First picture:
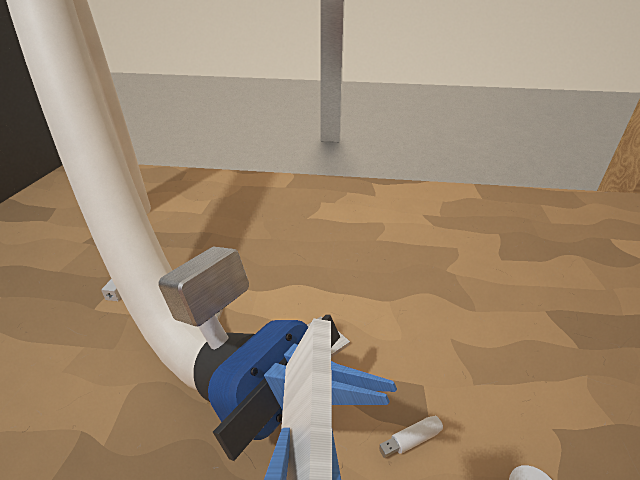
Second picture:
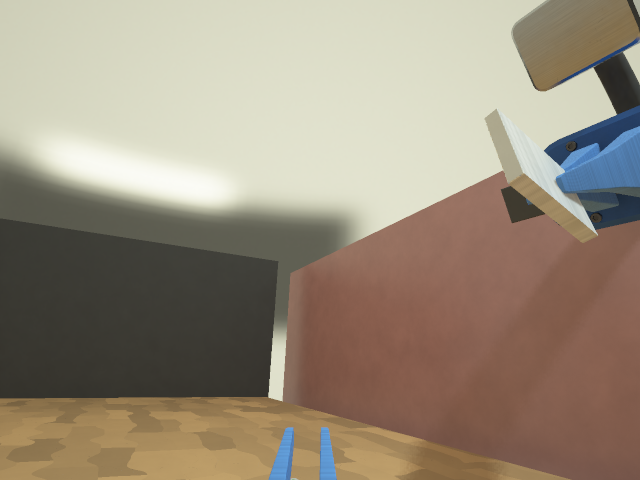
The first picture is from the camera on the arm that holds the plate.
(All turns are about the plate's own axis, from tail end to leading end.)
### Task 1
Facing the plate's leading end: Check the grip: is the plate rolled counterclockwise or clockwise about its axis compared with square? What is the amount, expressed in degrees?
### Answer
Counterclockwise, 18.1 degrees

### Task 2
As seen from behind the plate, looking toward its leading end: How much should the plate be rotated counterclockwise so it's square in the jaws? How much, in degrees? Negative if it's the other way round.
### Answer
18.1

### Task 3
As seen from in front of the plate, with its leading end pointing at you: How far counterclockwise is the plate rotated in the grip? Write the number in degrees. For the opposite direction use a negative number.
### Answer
18.1

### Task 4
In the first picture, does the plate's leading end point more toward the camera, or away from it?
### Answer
Away
